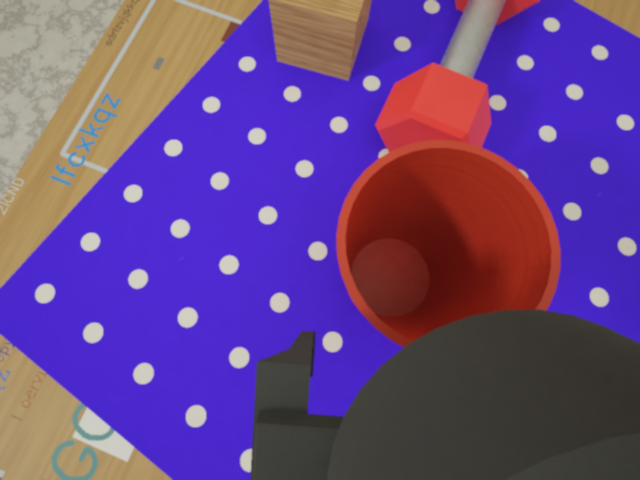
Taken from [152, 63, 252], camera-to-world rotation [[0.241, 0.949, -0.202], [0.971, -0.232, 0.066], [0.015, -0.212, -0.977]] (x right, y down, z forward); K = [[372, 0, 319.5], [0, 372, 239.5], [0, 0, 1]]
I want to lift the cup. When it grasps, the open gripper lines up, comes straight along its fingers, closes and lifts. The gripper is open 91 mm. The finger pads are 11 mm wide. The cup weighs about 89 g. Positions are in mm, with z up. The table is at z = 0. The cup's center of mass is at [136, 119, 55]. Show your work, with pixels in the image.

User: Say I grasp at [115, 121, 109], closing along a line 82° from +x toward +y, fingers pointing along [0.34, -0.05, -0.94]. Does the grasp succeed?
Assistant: Open fingertips: [320, 206] and [540, 184]
Their height above the table: 109 mm
Way in: clear.
The fingers overlap it by 8 mm from their tips.
Width at the pads: 75 mm
Once gripped, the pads press on it about 20° from head-on.
Weight: about 89 g
Center of mass: [409, 265]
The pads can hold that.
Answer: Yes
